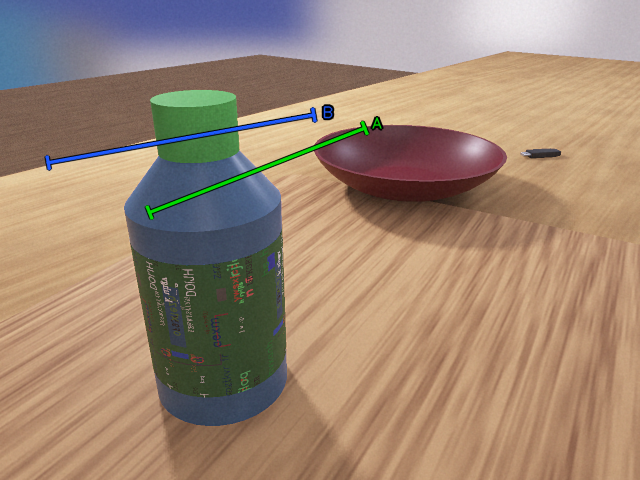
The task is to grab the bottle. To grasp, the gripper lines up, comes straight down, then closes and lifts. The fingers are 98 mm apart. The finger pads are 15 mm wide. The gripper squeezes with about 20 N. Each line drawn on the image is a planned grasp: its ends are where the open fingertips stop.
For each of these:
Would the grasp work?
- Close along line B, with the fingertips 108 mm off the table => Yes.
